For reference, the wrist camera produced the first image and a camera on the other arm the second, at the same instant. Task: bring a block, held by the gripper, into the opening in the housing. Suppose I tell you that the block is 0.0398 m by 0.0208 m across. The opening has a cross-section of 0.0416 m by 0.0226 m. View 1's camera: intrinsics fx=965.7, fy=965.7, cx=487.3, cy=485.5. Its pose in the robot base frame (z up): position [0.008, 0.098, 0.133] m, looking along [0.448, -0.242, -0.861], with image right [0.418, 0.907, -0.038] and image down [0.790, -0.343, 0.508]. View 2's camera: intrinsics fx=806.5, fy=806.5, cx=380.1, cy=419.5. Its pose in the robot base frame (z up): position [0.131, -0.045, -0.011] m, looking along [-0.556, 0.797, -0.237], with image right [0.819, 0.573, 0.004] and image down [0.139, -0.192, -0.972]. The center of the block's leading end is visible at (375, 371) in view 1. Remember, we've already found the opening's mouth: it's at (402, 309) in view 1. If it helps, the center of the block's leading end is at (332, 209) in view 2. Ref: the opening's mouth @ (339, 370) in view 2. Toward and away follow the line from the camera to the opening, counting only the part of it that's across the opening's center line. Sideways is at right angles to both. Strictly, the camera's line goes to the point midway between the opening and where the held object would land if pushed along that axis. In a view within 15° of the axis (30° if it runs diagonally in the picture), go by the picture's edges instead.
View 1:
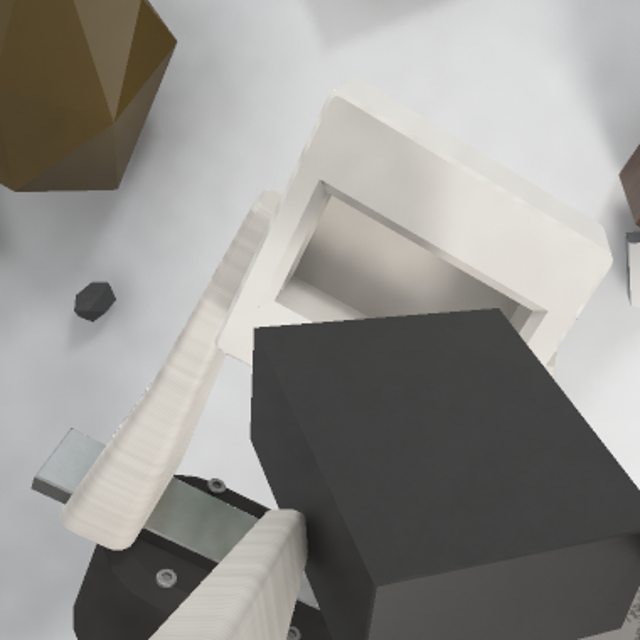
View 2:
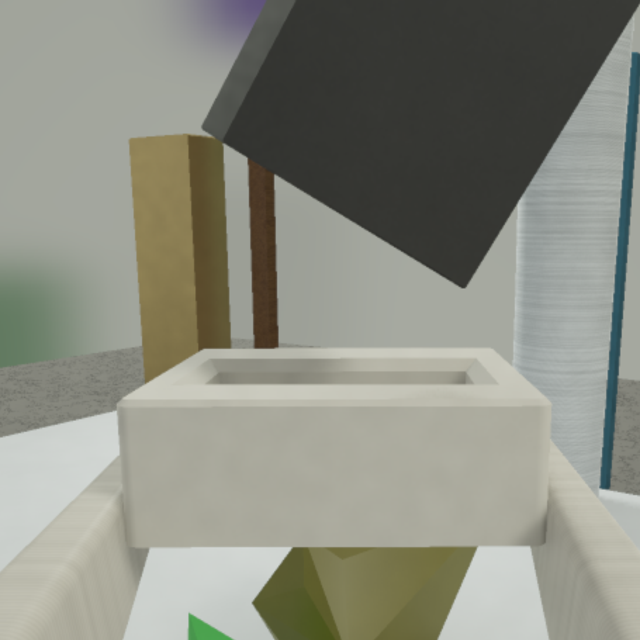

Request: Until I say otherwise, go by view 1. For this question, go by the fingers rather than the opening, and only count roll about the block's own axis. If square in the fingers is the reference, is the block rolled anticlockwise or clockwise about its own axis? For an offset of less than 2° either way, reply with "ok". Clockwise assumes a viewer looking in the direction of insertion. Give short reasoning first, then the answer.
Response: Across its leading end, its midline runs from (251, 384) to (486, 359)
Square in the fingers, that would run from (253, 407) to (488, 337)
So it's rolled about 13° clockwise
Final answer: clockwise
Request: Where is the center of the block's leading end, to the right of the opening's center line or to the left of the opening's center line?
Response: left
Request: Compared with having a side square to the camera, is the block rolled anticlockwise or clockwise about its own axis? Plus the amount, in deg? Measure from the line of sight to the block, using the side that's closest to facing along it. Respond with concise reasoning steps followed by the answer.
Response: Across its leading end, its midline runs from (251, 384) to (486, 359)
Square to the camera, that would run from (266, 433) to (482, 309)
So it's rolled about 30° clockwise
Final answer: 30° clockwise
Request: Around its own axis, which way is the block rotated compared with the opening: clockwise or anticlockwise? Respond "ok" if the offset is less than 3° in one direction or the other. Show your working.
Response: Across its leading end, its midline runs from (251, 384) to (486, 359)
Matched to the opening, that would run from (262, 342) to (470, 395)
So it's rolled about 22° anticlockwise
Final answer: anticlockwise
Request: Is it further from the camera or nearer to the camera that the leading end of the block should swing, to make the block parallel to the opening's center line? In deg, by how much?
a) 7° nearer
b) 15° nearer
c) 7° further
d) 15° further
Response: c
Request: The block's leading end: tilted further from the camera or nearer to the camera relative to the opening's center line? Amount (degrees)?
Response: 7° nearer
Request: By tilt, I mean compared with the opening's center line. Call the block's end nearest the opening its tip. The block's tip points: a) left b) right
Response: a
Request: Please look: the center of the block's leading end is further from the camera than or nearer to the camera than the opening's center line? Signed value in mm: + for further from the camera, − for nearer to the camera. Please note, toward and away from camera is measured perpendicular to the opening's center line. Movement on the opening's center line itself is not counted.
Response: 2.6
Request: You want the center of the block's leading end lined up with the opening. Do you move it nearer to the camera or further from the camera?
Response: nearer
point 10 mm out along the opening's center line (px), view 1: (396, 328)
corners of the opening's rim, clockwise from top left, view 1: (325, 195), (533, 314), (471, 412), (271, 304)
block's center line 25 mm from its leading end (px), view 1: (433, 472)
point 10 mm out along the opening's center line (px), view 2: (338, 305)
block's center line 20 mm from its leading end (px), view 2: (404, 83)
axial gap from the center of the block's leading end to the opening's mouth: 24.0 mm
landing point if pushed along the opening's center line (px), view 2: (335, 372)
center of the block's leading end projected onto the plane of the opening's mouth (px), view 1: (392, 320)
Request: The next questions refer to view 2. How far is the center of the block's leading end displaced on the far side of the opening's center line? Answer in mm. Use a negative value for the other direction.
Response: -2.7
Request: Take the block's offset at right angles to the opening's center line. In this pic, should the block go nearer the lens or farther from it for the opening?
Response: Farther
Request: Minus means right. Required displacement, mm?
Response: -0.7 mm
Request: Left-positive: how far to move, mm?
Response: -0.7 mm
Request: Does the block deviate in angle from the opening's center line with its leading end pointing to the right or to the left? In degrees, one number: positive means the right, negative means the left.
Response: -31
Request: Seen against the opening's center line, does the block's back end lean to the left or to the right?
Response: right
